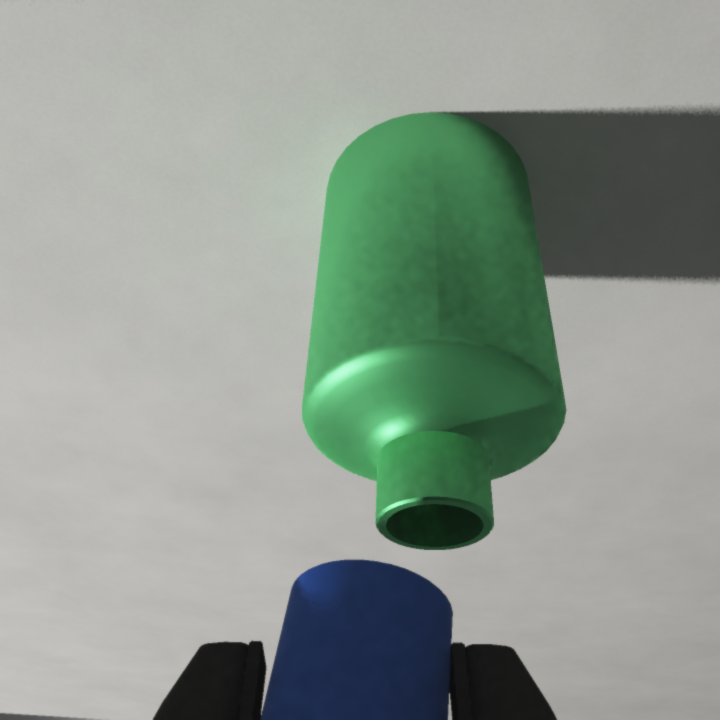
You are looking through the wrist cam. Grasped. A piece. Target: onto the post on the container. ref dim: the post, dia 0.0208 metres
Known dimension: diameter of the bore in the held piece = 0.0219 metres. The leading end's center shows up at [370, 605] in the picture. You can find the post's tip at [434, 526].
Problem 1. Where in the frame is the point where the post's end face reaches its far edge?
[432, 550]
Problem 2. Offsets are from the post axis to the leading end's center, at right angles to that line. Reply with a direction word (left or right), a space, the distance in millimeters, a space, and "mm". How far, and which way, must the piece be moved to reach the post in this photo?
right 10 mm
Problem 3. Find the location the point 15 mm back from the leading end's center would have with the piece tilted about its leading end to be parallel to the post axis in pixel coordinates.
[367, 712]
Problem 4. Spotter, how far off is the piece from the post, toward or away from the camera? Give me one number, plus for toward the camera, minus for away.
+8 mm
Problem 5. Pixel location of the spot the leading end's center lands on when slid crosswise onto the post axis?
[436, 624]
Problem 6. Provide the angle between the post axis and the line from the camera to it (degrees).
65 degrees
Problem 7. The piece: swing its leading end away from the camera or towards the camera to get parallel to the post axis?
towards
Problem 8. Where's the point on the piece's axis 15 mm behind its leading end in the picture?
[357, 704]
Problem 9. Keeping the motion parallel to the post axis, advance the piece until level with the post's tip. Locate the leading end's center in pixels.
[374, 504]
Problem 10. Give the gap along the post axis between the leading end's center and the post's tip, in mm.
17 mm
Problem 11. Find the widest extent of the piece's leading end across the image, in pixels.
163 px
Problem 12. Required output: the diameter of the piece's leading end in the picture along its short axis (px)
85 px
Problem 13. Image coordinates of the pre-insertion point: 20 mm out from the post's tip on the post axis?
[437, 644]
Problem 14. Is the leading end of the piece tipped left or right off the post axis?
right
